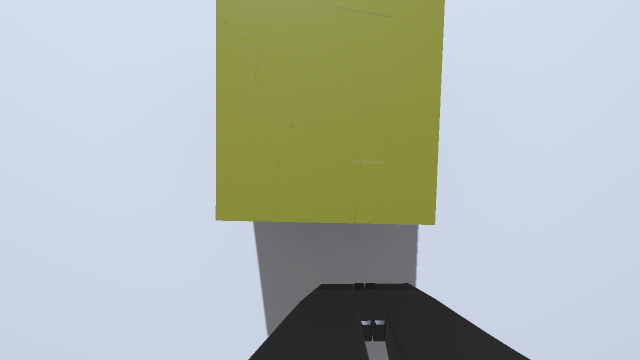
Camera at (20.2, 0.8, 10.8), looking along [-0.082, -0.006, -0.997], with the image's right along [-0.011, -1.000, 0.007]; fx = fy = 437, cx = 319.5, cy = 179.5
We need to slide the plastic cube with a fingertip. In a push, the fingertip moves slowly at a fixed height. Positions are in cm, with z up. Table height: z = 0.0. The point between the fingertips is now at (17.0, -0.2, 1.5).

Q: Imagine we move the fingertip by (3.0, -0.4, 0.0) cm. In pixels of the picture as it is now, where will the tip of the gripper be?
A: (382, 153)

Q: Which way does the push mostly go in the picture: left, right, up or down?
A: up

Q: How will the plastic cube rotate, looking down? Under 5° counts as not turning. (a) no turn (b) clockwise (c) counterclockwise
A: c

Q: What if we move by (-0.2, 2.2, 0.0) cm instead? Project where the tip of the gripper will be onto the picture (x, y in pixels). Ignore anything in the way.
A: (261, 301)
